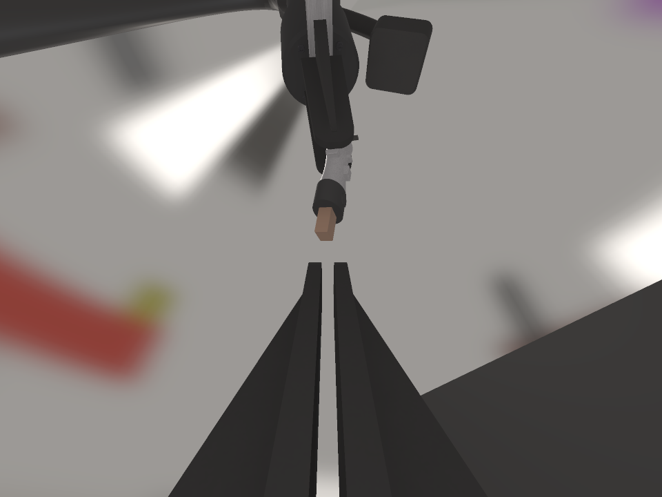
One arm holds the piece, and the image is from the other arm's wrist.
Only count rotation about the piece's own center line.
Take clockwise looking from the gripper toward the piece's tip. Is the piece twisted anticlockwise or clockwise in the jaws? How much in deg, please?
15° clockwise
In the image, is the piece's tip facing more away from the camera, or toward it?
Toward
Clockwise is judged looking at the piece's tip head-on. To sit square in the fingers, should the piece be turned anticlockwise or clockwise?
Clockwise
